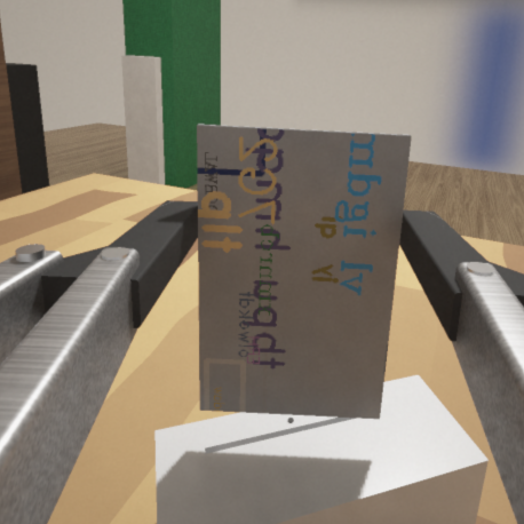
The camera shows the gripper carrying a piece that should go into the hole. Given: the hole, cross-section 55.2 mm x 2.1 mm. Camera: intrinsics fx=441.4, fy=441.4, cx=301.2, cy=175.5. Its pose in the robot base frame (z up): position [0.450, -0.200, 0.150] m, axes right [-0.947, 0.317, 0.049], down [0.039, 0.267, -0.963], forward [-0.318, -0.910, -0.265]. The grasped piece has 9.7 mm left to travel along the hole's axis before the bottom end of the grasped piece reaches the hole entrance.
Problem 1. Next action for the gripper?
Roll the piece 19° counterclockwise, as seen from its tail end. Move the piece 2 mm right and 4 mm to the far side. Then slide it straight in.
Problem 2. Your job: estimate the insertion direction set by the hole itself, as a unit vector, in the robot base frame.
[0.00, 0.00, -1.00]
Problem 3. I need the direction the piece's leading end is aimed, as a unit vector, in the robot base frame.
[0.01, 0.02, -1.00]
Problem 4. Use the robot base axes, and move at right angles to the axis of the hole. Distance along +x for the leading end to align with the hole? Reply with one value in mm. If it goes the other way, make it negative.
-3
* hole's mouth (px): (294, 430)
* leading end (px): (289, 414)
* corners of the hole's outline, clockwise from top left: (205, 447), (370, 409), (373, 414), (206, 453)
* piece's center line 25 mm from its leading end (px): (293, 341)
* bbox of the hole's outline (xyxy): [205, 409, 373, 453]
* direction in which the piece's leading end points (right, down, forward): [-0.05, 0.97, 0.25]
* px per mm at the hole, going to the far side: 2.6
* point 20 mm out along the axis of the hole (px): (297, 376)
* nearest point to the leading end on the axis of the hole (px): (295, 404)
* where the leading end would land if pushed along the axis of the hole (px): (288, 440)
